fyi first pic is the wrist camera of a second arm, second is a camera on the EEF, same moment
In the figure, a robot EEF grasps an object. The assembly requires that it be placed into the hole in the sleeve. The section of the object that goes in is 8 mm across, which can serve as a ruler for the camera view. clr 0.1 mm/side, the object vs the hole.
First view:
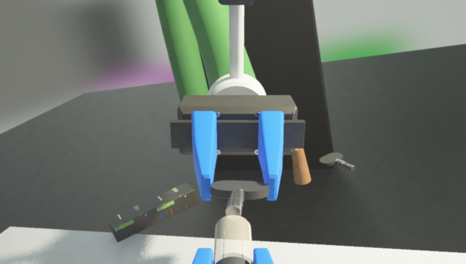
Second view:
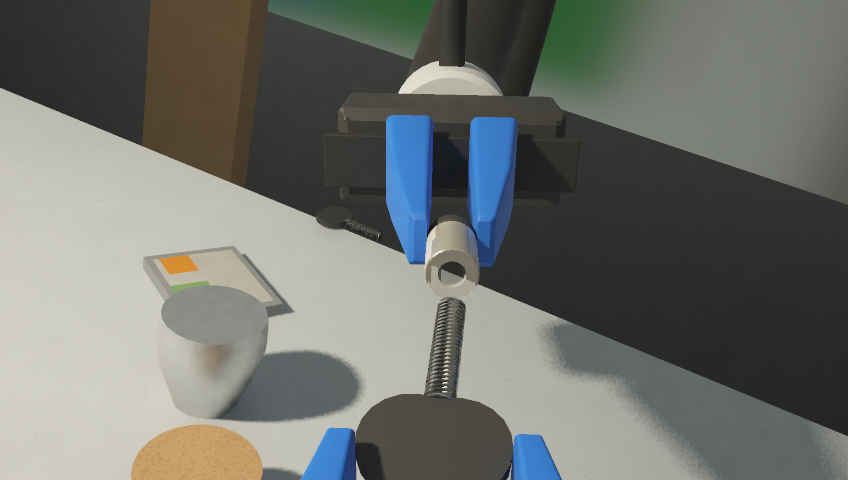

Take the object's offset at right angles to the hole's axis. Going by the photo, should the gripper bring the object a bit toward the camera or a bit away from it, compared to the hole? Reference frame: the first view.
A bit toward the camera, 2.8 mm.

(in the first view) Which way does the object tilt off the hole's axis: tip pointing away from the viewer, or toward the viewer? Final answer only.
toward

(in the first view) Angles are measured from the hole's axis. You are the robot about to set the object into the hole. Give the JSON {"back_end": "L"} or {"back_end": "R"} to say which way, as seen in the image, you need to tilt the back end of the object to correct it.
{"back_end": "L"}

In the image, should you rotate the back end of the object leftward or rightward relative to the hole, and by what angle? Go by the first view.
Leftward, 5°
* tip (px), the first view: [233, 213]
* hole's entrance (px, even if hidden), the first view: [233, 228]
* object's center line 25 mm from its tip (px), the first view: [236, 198]
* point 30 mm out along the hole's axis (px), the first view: [233, 190]
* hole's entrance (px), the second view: [452, 274]
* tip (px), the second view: [451, 306]
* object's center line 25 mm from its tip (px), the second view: [442, 379]
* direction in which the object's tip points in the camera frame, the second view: [0.12, -0.65, 0.75]
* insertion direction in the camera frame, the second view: [0.03, -0.36, 0.93]
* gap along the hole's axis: 14.9 mm
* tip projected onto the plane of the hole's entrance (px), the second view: [451, 283]
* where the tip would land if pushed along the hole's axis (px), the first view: [233, 233]
